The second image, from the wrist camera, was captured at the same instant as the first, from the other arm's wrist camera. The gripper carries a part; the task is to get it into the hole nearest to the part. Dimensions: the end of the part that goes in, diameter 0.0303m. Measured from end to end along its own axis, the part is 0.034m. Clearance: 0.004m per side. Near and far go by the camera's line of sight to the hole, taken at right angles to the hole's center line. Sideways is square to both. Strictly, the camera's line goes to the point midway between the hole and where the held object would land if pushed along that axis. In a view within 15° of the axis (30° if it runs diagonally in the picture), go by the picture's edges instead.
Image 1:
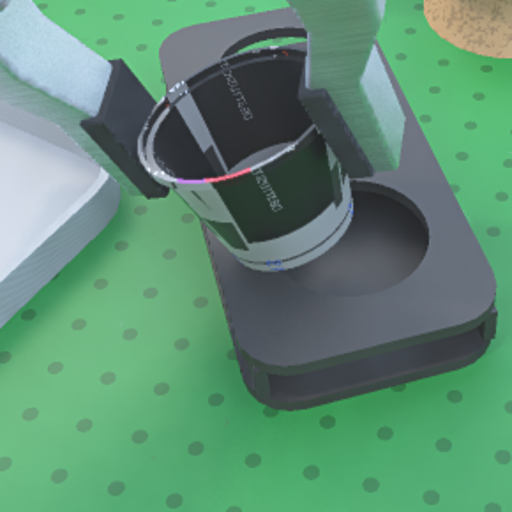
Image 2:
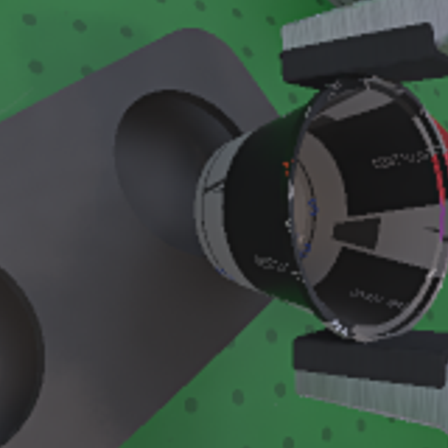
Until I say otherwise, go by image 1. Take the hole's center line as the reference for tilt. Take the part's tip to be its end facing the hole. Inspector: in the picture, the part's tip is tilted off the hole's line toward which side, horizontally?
Right
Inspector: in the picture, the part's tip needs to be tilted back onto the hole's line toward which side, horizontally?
Left
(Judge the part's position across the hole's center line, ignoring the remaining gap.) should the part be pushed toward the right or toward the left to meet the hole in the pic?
toward the right
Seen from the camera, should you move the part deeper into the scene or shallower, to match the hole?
Deeper
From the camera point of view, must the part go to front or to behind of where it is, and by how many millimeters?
To behind, 2.7 mm
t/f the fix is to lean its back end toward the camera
true
